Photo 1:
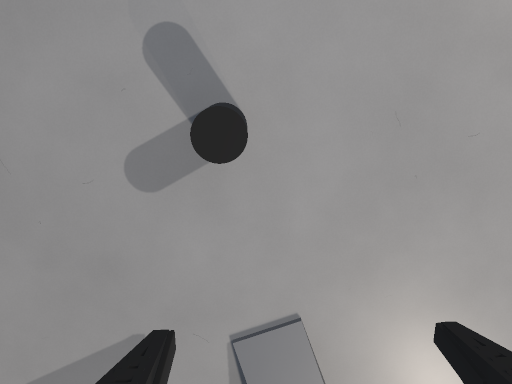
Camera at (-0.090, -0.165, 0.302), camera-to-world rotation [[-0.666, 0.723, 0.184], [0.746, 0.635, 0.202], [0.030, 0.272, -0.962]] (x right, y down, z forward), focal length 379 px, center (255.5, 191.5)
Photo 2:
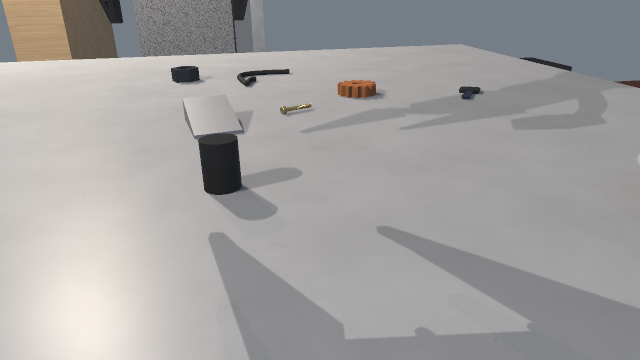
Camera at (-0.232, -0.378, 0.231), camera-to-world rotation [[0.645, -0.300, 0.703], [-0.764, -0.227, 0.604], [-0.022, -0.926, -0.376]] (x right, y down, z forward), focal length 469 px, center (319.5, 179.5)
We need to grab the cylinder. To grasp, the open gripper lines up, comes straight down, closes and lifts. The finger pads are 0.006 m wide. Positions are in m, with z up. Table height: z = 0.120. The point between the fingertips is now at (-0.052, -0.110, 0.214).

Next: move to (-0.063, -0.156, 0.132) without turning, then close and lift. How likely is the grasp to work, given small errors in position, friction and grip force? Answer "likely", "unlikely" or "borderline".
likely
